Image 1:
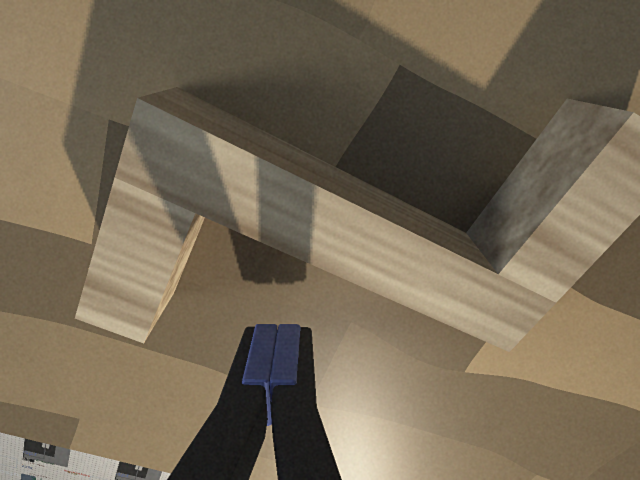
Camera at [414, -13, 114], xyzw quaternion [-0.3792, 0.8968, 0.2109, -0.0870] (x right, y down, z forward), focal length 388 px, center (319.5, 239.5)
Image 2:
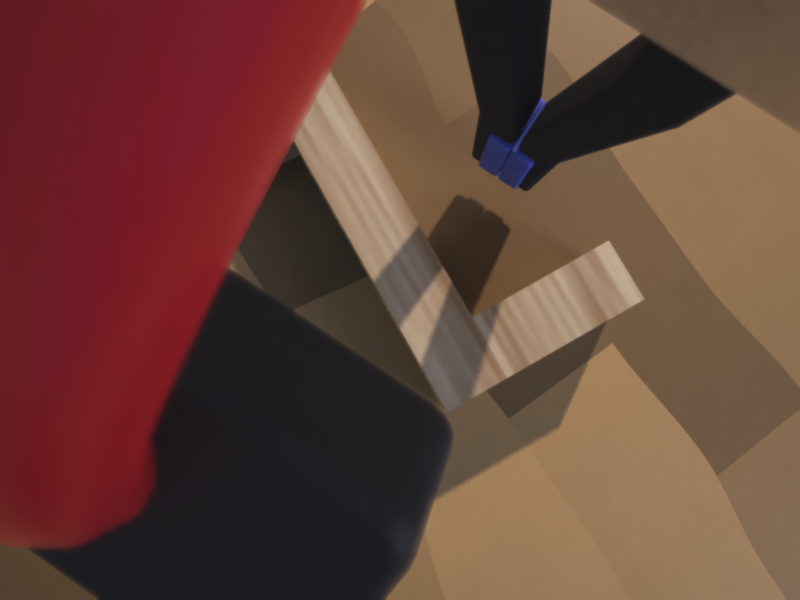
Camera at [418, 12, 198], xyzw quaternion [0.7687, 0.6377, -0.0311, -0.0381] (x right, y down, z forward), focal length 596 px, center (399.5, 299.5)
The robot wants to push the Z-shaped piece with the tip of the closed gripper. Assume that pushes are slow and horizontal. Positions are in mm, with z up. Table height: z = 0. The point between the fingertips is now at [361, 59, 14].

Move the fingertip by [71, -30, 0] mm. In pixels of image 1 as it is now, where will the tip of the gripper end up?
[153, 119]

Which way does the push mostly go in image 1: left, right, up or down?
up

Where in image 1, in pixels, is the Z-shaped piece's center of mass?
[349, 224]

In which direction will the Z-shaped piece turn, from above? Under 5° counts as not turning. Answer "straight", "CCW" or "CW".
CW
